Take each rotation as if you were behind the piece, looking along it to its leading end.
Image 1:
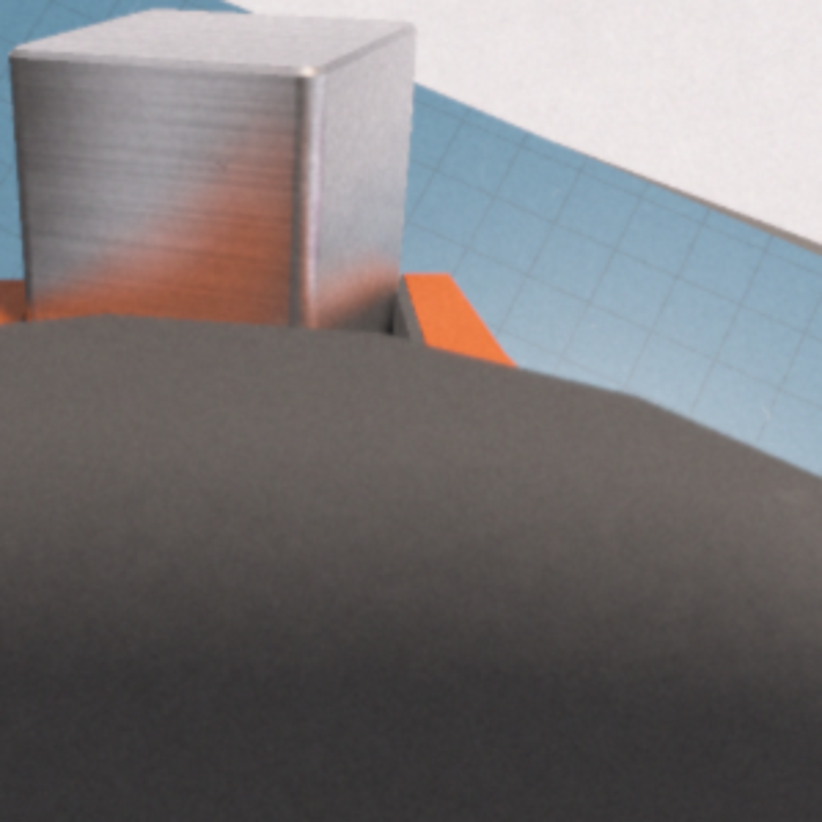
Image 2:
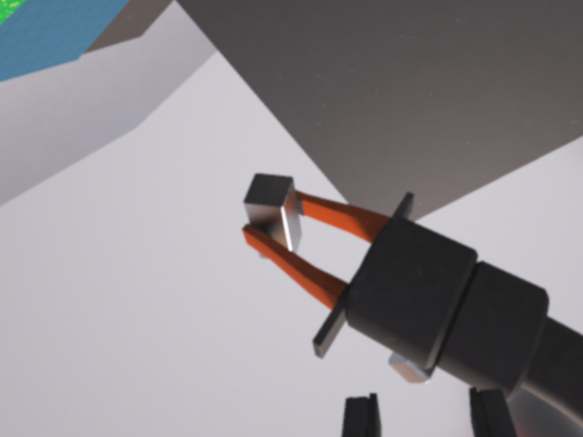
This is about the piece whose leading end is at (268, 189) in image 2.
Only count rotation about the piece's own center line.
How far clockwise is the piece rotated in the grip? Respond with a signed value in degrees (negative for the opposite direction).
22

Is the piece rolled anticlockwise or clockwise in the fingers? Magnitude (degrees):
22° clockwise
